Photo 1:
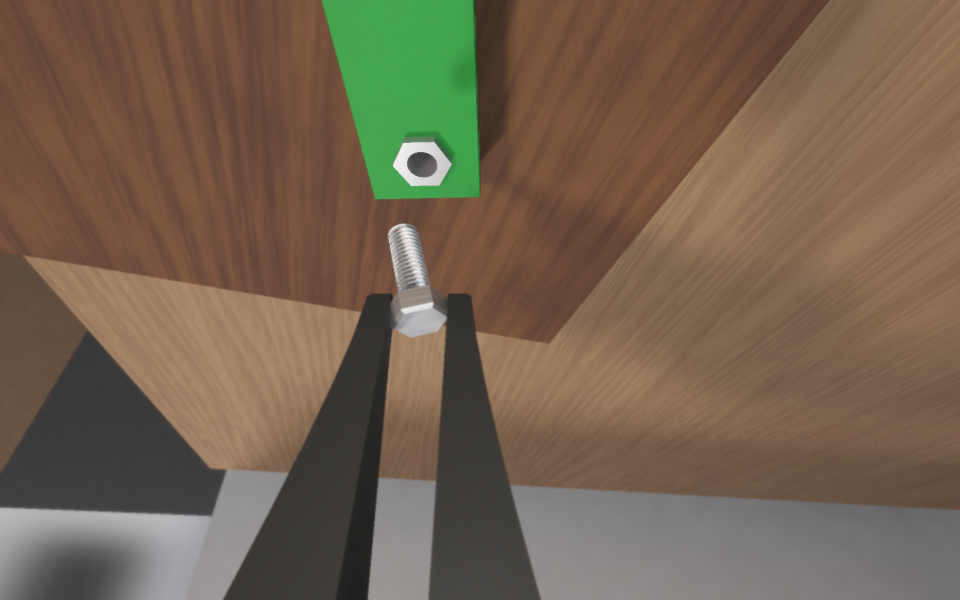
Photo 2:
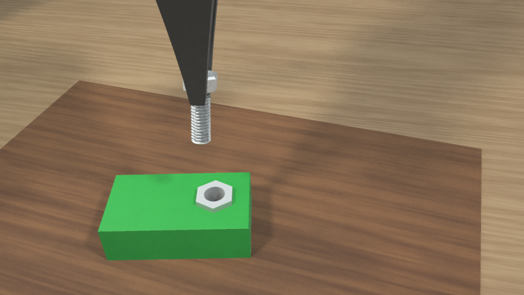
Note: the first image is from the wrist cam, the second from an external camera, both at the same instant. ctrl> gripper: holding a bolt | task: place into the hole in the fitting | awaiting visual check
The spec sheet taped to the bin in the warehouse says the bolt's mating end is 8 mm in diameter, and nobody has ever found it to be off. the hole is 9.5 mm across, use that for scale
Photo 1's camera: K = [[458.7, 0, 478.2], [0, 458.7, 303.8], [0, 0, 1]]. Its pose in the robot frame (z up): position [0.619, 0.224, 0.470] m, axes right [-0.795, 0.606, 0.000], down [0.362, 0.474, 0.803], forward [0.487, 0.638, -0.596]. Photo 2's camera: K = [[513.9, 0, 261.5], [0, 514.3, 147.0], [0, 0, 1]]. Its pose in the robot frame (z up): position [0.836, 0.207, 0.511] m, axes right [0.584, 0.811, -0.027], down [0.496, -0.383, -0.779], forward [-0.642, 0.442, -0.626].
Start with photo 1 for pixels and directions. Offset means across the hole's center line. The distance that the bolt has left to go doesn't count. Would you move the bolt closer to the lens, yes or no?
No
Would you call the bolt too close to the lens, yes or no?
Yes
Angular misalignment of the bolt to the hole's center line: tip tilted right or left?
Left
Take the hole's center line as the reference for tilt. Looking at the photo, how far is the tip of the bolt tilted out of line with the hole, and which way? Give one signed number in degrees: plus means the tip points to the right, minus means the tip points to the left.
-14.2°
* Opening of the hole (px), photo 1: (422, 165)
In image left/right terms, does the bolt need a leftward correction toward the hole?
No
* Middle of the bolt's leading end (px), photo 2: (201, 140)
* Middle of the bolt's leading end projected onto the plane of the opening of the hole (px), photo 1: (413, 158)
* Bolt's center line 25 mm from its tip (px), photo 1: (418, 311)
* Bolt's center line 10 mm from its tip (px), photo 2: (200, 117)
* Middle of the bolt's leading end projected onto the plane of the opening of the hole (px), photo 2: (208, 197)
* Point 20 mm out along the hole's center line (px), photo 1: (417, 208)
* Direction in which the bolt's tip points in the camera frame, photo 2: [-0.04, 0.90, 0.43]
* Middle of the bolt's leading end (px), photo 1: (402, 233)
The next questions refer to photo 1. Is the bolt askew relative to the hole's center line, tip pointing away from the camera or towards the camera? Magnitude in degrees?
Towards, 0.6°
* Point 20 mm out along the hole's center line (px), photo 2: (210, 159)
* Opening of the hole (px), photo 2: (214, 193)
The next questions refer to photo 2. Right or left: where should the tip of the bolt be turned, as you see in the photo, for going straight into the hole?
right
